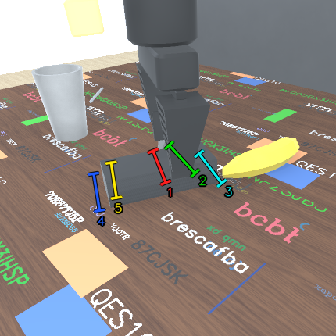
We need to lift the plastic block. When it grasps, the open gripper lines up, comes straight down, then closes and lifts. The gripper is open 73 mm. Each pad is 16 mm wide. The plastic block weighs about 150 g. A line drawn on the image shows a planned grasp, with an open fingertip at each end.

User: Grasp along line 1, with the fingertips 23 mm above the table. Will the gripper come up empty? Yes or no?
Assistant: No
